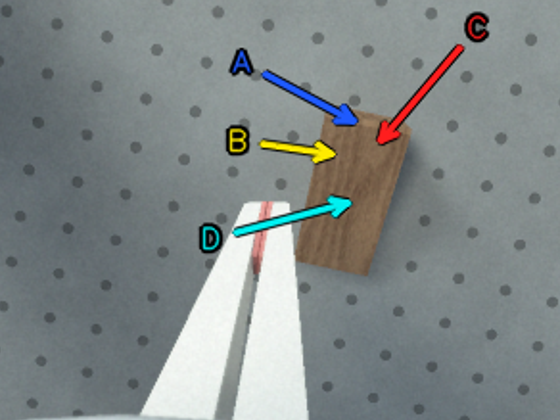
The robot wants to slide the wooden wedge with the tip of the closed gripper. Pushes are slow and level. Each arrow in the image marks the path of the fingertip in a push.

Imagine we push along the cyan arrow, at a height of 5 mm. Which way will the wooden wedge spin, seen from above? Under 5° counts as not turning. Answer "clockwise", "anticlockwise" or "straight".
anticlockwise
